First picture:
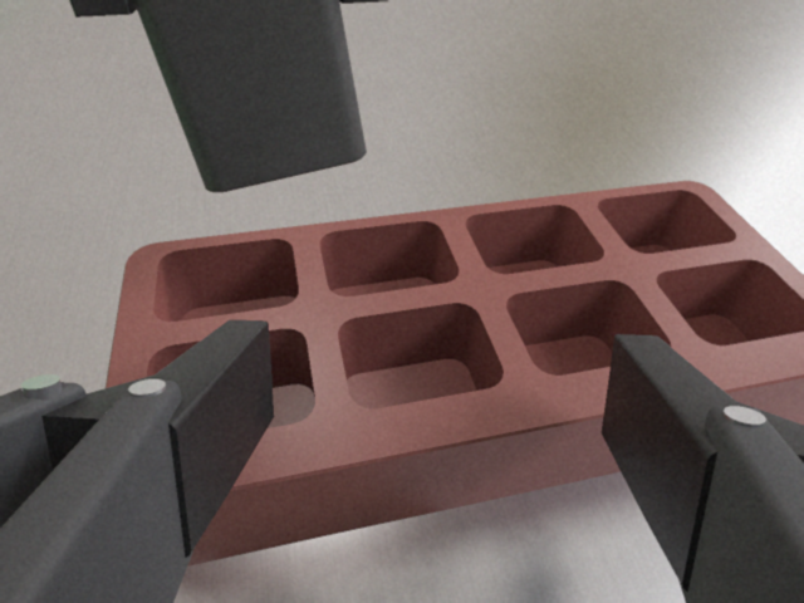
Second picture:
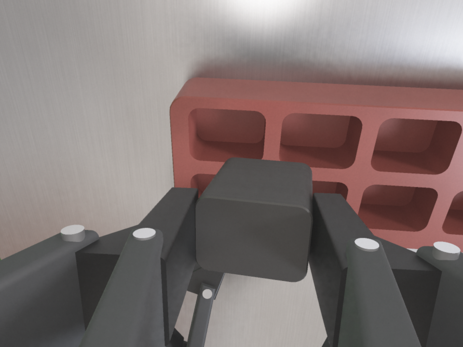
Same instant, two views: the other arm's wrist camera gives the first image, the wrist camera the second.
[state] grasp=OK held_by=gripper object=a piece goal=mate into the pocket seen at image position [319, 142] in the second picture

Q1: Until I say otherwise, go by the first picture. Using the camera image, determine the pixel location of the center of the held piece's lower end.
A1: (284, 156)

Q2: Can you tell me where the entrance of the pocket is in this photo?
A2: (388, 256)

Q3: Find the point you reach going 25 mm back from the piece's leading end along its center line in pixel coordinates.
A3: (249, 29)

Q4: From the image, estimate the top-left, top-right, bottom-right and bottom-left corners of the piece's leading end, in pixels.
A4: (210, 153), (348, 122), (368, 159), (207, 196)

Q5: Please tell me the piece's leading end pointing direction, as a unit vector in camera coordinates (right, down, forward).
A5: [0.13, 0.79, 0.60]

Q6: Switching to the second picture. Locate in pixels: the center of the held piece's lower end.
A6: (266, 190)

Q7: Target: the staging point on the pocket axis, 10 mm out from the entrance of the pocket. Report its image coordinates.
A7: (322, 151)

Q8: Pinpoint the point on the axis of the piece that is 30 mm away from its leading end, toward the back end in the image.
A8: (254, 226)

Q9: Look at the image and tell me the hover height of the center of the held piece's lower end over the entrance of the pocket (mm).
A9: 37 mm

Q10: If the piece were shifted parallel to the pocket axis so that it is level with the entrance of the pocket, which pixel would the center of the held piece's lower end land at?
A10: (265, 148)

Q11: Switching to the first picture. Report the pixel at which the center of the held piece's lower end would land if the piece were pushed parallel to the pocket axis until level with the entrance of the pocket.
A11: (301, 279)

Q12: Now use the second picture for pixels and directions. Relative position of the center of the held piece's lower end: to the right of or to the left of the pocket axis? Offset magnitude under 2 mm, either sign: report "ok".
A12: Left

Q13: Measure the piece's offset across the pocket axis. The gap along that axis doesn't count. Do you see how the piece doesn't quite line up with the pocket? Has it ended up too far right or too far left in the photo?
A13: It's ended up too far left.

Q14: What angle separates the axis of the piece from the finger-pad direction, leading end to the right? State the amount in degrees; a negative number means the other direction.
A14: 7

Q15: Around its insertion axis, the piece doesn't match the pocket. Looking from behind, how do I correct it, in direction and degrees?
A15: Clockwise by 2°

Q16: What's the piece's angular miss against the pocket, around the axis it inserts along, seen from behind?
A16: 2 degrees counterclockwise

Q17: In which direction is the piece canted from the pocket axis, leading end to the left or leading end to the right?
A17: Right

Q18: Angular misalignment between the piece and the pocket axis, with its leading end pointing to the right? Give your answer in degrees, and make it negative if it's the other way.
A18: 5

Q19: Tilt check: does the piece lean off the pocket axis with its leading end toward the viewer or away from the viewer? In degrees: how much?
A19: Away, 12 deg

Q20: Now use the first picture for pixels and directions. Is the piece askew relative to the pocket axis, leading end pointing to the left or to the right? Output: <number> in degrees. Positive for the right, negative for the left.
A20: 8
